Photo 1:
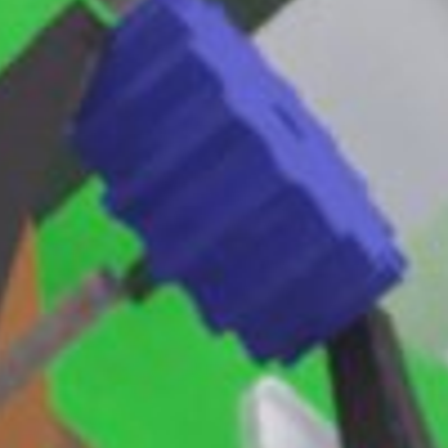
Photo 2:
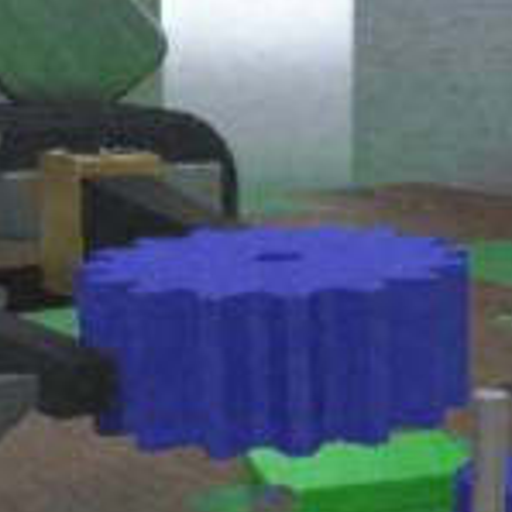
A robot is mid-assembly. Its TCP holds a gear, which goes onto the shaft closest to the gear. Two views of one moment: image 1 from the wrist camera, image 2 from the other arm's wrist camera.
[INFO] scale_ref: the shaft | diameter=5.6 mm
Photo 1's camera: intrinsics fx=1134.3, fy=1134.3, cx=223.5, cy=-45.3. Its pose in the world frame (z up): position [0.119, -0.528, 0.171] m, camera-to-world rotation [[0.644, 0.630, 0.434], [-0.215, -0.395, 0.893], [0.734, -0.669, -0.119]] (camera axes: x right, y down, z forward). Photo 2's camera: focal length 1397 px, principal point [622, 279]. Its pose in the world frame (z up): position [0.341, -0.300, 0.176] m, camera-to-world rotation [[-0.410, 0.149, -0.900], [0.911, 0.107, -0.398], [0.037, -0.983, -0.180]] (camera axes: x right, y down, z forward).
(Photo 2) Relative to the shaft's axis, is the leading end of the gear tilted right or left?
right
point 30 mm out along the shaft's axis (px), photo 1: [283, 131]
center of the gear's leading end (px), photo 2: [284, 398]
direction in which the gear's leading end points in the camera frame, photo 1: [-0.76, 0.64, 0.11]
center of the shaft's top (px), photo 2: [273, 491]
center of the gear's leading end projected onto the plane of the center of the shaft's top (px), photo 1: [109, 272]
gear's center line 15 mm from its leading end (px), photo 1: [268, 138]
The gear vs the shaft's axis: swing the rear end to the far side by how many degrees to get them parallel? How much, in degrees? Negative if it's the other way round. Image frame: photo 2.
1
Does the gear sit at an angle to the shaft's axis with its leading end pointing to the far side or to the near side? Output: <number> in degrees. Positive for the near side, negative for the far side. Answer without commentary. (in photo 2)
-1
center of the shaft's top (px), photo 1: [112, 281]
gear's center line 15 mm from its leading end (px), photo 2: [279, 283]
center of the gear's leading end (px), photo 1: [180, 210]
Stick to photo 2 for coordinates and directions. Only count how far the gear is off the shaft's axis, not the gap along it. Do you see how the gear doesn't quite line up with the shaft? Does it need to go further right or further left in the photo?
It needs to go further left.
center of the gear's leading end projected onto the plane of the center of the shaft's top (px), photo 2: [284, 493]
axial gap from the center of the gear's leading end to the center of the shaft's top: 12.7 mm
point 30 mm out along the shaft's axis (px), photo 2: [271, 264]
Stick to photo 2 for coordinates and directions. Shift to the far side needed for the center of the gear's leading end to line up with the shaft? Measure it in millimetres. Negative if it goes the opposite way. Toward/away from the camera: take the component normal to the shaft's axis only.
0.7
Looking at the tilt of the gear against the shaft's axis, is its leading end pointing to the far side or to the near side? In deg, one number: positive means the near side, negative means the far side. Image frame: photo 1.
1
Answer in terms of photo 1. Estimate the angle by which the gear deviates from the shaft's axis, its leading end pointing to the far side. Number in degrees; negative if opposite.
-1
